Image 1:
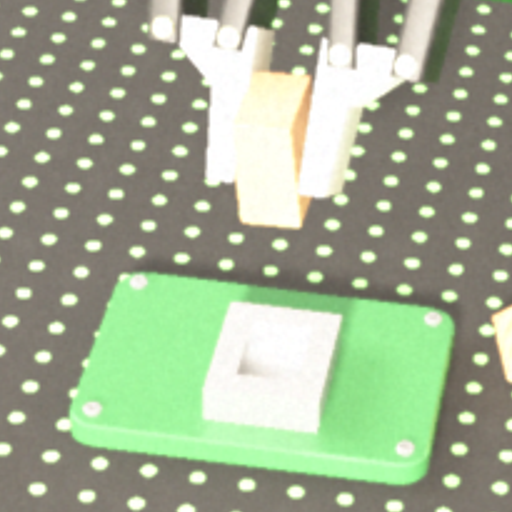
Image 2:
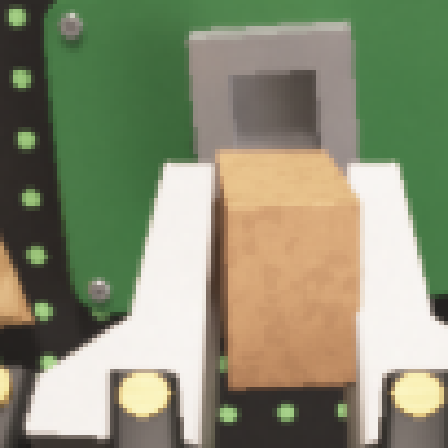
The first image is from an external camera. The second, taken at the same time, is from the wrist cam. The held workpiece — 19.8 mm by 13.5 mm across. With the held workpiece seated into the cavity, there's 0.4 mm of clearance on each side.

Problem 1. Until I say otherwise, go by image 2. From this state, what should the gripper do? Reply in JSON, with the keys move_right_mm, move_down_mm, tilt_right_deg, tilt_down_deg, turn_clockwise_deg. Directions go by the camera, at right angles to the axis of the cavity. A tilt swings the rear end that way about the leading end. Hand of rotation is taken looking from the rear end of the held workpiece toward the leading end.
{"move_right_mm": 0.5, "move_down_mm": -0.9, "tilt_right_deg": -5, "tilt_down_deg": 5, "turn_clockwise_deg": -4}
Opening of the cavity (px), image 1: (274, 351)
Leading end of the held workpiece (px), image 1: (281, 197)
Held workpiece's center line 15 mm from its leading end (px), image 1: (275, 146)
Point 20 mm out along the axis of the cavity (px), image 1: (276, 284)
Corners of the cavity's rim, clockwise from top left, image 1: (252, 320), (311, 328), (296, 382), (235, 374)
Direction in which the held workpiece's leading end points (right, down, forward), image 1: [0.02, 0.77, 0.63]
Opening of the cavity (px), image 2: (276, 132)
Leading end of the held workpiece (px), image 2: (271, 227)
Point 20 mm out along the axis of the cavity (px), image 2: (275, 166)
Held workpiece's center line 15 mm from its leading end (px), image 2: (282, 261)
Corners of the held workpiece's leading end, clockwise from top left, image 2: (216, 152), (324, 150), (324, 299), (218, 302)
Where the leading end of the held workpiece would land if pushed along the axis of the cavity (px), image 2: (273, 138)
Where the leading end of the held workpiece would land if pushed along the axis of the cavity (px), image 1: (277, 349)
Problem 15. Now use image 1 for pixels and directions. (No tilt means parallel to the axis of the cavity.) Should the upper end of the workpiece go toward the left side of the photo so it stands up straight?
No
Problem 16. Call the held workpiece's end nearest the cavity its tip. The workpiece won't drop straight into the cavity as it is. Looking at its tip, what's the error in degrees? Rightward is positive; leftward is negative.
+6°
